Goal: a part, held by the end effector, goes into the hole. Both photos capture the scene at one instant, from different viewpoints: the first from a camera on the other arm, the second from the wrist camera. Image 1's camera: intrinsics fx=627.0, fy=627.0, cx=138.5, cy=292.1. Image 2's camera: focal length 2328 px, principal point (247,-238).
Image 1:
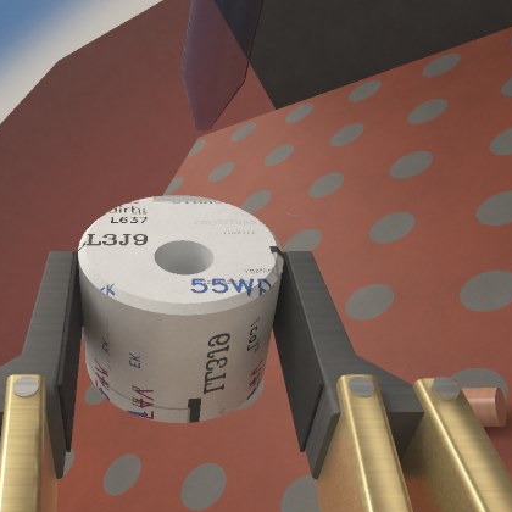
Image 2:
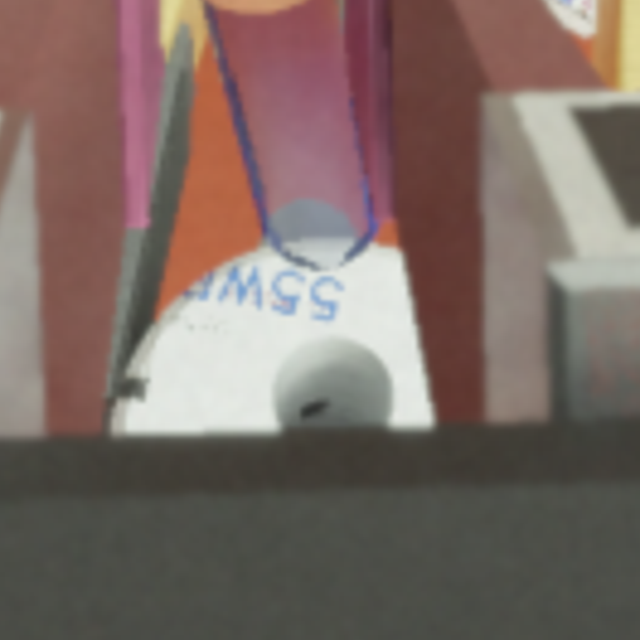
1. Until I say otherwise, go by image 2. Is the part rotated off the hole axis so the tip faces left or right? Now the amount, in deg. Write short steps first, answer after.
Tip at (329,256)
50 mm back along its center line: (276,8)
If it were straight, that would be at (339,57)
The difference has a component of 66.0 px left
At about 12.67 px/mm, that's 66.0 / 12.67 = 5.2 mm
Its back end leans asin(5.2 / 50) = 6° that way, so its tip points right
Answer: right, 6°
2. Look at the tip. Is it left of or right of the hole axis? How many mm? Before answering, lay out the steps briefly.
Tip at (329,256), hole at (333,396)
Gap along the axis ≈ 32.8 mm
Pushed straight in, it lands at (324,350)
Its miss has a component of 11.1 px left
Scale that way ≈ 9.21 px/mm
Offset = 11.1 / 9.21 = 1.2 mm
Answer: left, 1.2 mm
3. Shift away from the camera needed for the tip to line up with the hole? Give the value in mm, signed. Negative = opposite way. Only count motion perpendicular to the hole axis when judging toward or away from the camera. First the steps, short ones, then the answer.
Image 2: tip at (329,256), hole at (333,396)
Image 1: tip at (202,127), hole at (183,256)
Let g be the gap along the axis, d the offset away from image 2's camera, and s the offset to the right in image 2
s ≈ -1.2 mm
In image 2 it looks 13.1 mm out along the axis: 0.25 g + 0.97 d + 0.01 s = 13.1
In image 1 it looks 24.2 mm out along the axis: 0.82 g - 0.56 d - 0.11 s = 24.2
Solving: g = 32.8 mm, d = 5.1 mm
Answer: -5.1
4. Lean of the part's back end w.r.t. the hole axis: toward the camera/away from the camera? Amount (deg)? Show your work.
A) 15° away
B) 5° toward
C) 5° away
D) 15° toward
Tip at (329,256)
50 mm back along its center line: (276,8)
If it were straight, that would be at (339,57)
The difference has a component of 47.1 px away from the camera
At about 11.72 px/mm, that's 47.1 / 11.72 = 4.0 mm
Its back end leans asin(4.0 / 50) = 5° that way, so its tip points toward the camera
Answer: C
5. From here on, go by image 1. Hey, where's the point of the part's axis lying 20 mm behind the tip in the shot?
(224,17)
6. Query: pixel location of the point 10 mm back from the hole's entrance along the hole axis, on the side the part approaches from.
(186,218)
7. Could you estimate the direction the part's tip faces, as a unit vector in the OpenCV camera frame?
[-0.11, 0.73, 0.67]
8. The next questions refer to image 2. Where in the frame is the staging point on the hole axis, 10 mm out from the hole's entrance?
(335,372)
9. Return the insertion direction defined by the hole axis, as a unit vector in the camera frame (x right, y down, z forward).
[0.02, 0.50, 0.87]
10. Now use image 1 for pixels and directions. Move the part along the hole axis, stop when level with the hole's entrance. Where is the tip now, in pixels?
(193,269)
